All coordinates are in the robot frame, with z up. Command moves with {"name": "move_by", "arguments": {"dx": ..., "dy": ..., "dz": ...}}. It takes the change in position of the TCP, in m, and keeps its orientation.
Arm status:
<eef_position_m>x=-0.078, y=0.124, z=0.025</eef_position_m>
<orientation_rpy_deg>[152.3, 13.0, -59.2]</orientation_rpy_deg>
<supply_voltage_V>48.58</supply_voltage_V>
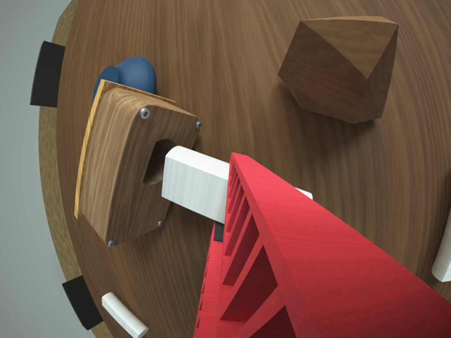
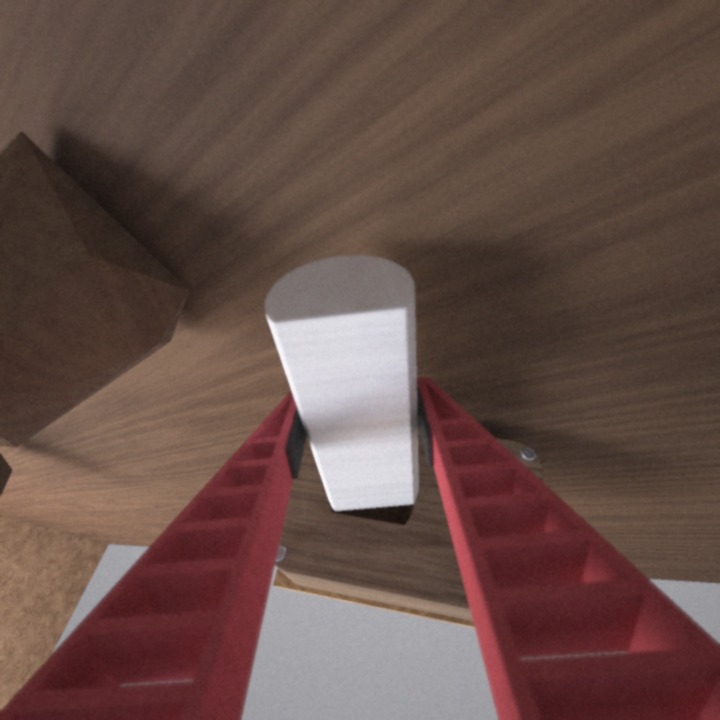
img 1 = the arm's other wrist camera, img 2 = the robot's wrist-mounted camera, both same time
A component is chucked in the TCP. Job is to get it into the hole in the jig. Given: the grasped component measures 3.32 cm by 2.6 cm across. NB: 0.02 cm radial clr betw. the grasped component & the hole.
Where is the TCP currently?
x=-0.078, y=0.124, z=0.025
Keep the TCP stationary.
{"name": "move_by", "arguments": {"dx": 0.000, "dy": 0.000, "dz": 0.000}}
